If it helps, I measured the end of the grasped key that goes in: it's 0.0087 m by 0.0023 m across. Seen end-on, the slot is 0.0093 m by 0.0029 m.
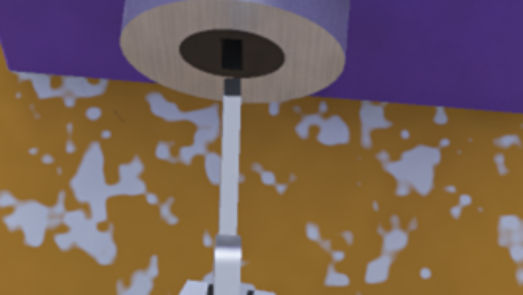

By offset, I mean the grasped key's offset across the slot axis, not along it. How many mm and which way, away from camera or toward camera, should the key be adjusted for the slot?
0.8 mm away from the camera.

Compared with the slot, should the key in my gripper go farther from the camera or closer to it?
It should go farther from the camera.

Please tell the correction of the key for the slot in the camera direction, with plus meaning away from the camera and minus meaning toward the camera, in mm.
+0.8 mm

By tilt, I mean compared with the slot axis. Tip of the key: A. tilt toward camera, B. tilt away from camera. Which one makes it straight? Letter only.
B

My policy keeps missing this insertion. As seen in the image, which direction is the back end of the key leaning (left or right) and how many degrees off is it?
Right, 4 degrees

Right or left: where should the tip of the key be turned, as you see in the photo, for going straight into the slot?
right

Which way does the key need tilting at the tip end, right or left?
Right
